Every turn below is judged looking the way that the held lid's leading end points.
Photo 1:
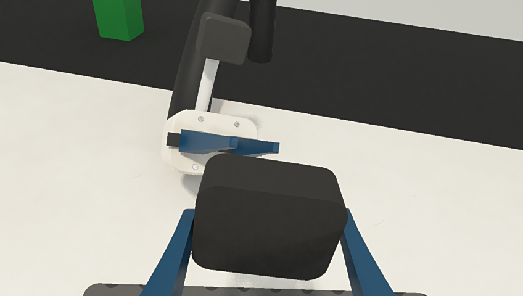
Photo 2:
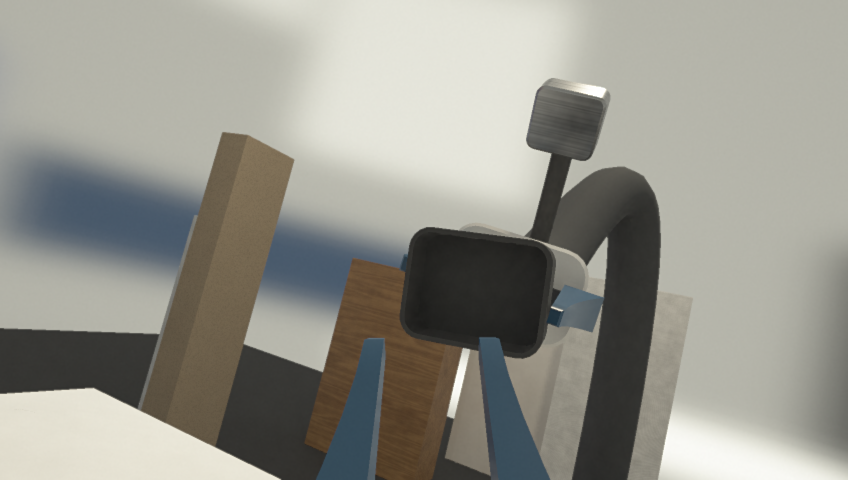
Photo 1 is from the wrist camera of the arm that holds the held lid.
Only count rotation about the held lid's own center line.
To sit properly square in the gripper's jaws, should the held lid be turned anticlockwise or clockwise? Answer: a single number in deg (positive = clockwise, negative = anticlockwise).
-10
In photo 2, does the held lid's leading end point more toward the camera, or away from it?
toward
